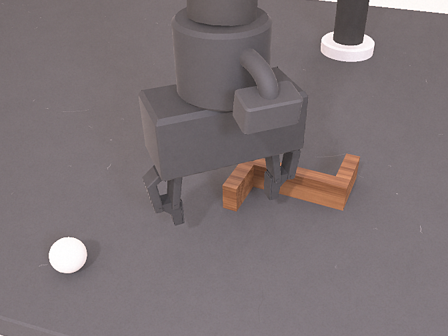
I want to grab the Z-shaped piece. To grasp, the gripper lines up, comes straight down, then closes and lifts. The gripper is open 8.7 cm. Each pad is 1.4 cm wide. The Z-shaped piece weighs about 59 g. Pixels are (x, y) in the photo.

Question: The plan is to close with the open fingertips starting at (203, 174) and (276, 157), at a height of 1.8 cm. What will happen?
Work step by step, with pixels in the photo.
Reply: Way in: clear.
The fingers overlap it by 1.2 cm from their tips.
They meet a corner or a slope.
That's too steep for friction to hold.
Answer: It slips out as the fingers close.
